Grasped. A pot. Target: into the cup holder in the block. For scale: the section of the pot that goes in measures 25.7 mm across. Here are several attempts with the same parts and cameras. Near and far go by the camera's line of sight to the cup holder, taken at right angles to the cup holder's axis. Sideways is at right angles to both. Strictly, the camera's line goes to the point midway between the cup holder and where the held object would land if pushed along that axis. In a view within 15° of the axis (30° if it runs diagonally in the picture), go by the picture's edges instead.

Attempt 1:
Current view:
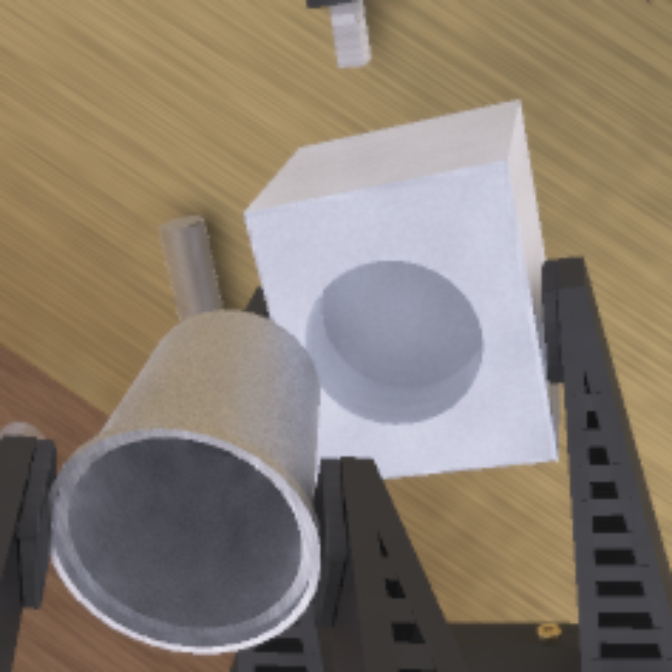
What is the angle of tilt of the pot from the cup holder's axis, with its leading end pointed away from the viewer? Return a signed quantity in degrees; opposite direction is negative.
-3.5
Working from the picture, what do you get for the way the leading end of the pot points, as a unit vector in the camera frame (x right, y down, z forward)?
[0.20, -0.53, 0.82]
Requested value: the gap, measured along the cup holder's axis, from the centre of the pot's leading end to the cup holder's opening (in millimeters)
26.4

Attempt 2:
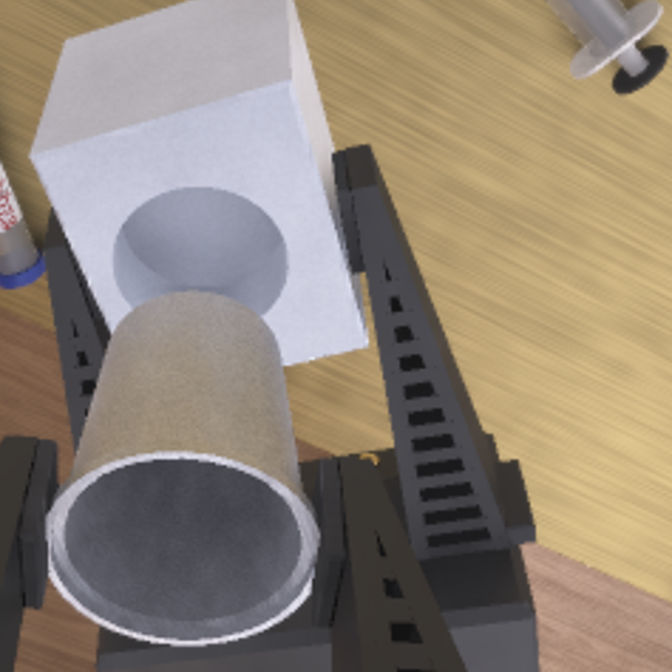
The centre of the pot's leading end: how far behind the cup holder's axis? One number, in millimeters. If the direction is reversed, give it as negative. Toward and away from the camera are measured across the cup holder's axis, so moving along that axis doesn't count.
0.0
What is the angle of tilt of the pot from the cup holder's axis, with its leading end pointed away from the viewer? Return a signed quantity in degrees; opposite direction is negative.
0.0
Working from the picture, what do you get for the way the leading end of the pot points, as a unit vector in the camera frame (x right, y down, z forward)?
[0.04, -0.65, 0.76]
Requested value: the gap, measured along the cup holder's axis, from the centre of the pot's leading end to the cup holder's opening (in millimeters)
26.4

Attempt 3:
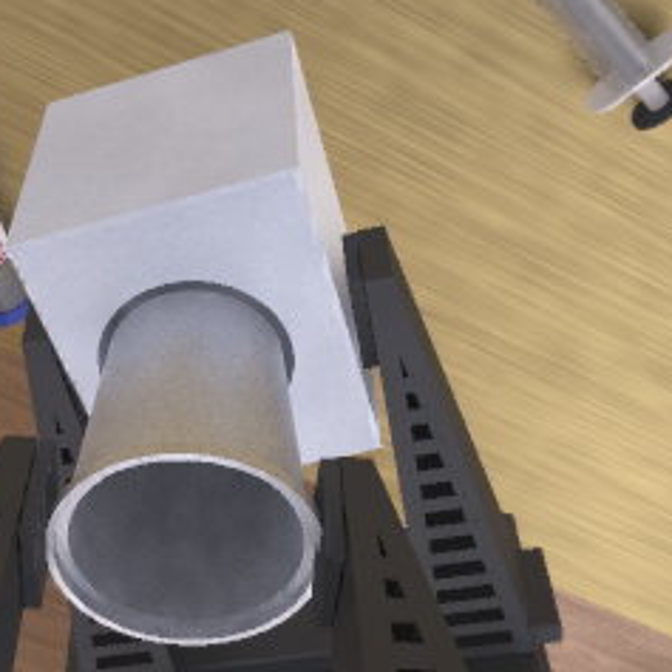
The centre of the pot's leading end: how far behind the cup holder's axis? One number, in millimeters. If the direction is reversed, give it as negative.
-0.6
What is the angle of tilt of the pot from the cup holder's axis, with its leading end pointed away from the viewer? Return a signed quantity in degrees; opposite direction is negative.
-0.4
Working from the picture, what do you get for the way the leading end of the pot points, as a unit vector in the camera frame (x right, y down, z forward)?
[0.04, -0.66, 0.75]
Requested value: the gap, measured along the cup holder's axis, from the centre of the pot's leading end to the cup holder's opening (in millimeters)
0.7

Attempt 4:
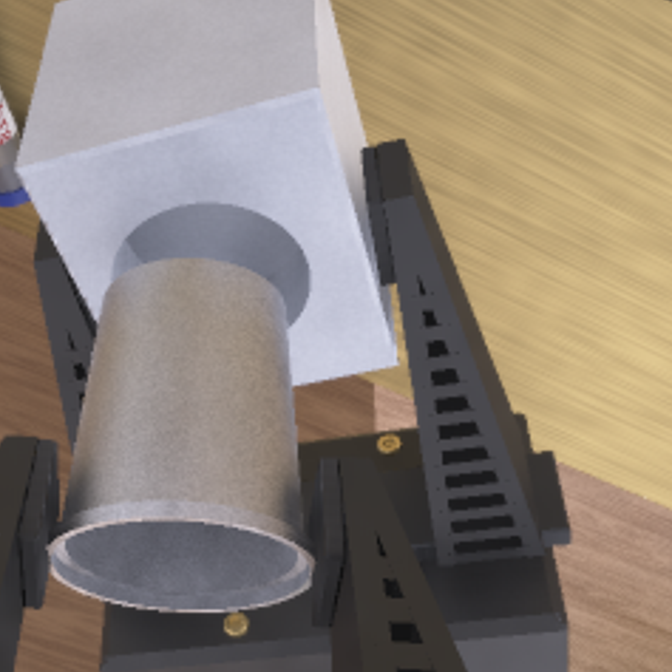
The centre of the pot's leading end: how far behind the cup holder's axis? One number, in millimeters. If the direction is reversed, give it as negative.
-1.4
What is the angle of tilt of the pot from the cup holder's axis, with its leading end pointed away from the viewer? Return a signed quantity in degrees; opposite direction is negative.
-15.0
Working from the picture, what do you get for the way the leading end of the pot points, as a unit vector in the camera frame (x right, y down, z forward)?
[0.05, -0.89, 0.46]
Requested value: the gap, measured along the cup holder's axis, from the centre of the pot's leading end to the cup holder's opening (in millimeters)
7.7

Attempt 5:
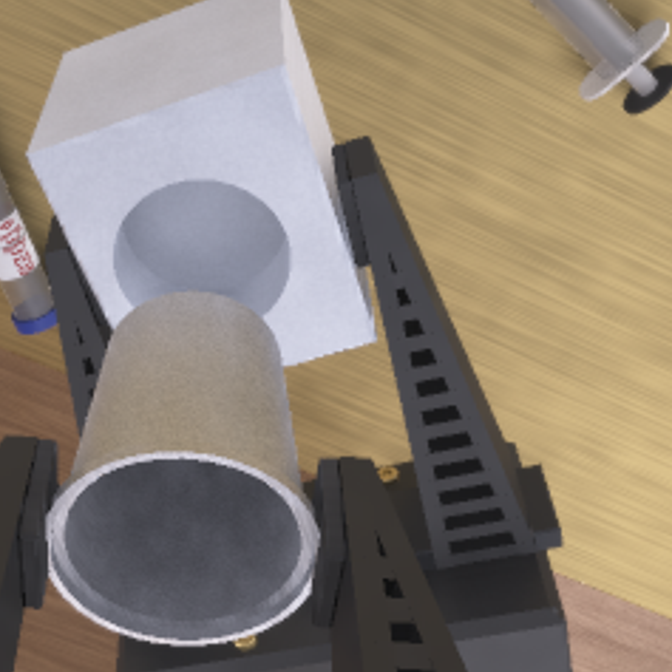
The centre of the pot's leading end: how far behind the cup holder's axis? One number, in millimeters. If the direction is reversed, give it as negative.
2.9
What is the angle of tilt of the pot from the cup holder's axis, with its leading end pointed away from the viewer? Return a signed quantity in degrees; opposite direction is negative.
-3.3
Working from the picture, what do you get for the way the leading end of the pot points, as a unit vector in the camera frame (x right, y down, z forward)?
[0.04, -0.65, 0.76]
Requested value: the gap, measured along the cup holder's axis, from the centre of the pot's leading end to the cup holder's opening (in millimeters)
25.1

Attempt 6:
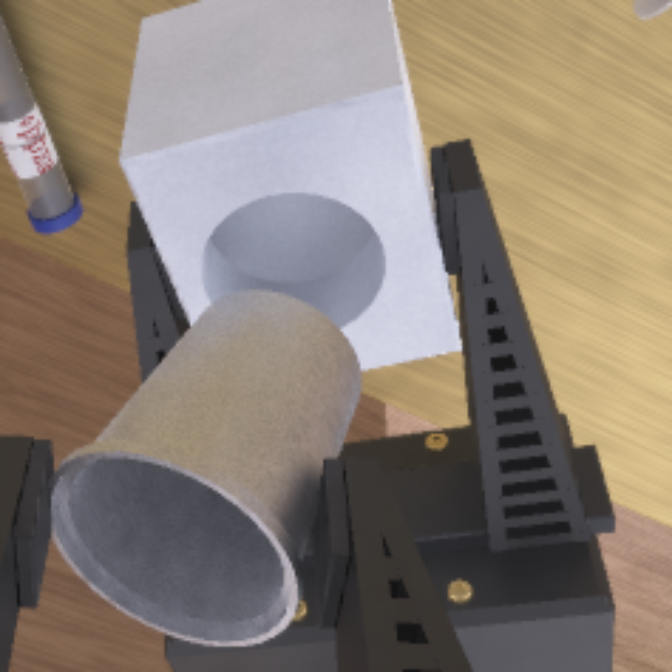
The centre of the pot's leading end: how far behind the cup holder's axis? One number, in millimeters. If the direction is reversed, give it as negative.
-0.3
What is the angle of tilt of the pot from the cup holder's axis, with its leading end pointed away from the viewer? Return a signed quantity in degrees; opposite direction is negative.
1.7
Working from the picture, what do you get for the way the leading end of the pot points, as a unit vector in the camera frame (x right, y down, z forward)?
[0.40, -0.65, 0.64]
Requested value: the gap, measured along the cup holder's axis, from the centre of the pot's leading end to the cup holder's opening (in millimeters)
21.8

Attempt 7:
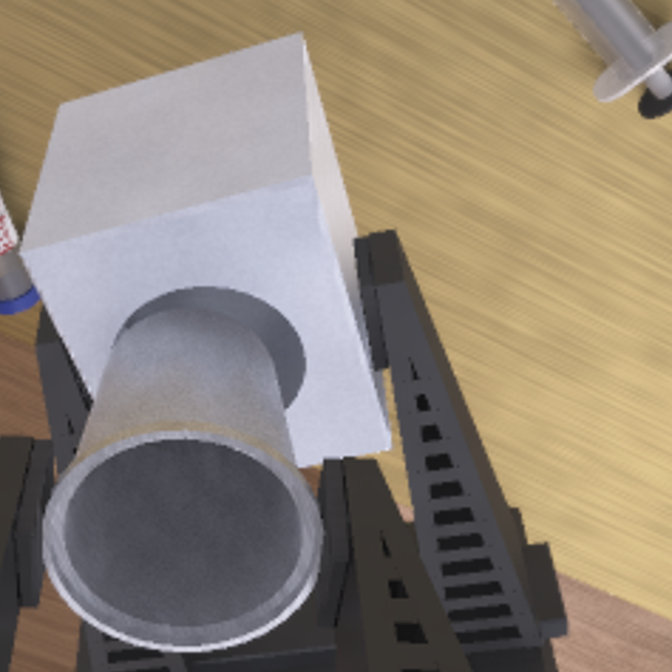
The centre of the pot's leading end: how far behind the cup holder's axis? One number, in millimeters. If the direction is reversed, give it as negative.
2.0
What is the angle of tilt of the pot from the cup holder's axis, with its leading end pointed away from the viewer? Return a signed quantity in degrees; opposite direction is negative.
8.9
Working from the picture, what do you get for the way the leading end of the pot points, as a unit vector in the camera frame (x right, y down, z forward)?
[0.03, -0.54, 0.84]
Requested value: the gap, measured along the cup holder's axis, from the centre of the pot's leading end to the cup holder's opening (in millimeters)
2.1

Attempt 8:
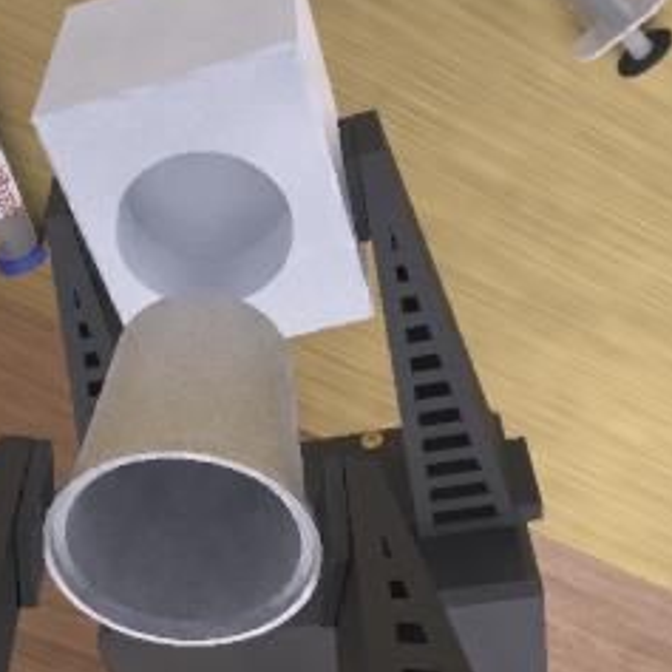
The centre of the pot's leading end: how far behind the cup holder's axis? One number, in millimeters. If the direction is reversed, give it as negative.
5.5
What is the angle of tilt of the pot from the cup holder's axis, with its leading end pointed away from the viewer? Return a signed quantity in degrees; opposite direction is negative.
0.0
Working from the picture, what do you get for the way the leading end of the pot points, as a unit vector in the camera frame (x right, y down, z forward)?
[0.08, -0.65, 0.76]
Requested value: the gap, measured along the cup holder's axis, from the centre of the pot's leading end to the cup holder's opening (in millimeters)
27.6
